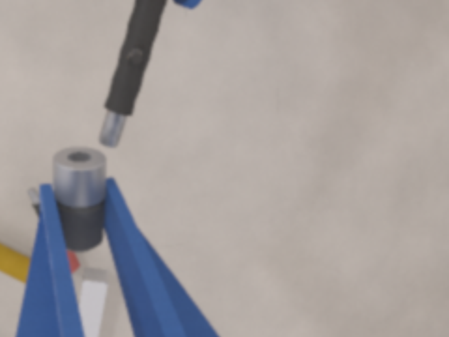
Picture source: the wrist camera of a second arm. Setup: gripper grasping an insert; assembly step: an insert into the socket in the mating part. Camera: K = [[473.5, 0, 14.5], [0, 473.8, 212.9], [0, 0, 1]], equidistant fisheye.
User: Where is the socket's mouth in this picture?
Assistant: (79, 157)
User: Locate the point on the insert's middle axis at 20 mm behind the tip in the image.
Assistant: (132, 64)
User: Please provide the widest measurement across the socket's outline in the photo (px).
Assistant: 25
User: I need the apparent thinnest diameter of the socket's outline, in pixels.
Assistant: 10
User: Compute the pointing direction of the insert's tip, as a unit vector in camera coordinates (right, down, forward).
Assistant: [-0.21, 0.84, 0.50]
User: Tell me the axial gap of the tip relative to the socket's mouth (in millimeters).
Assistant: 1
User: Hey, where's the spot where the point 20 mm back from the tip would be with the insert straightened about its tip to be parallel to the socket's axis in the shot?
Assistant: (108, 61)
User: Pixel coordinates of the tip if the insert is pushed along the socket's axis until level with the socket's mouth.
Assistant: (107, 149)
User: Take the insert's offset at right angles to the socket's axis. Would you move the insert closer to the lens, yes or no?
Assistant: Yes
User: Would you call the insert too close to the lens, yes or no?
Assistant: No
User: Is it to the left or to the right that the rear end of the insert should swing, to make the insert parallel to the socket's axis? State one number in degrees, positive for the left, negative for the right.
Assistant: 15.3
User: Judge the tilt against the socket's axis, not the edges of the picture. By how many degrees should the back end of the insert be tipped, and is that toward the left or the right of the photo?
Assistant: 15.3°, toward the left.
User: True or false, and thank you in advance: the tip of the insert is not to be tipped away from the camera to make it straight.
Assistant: False
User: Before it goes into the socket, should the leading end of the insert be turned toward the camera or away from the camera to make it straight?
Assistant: away
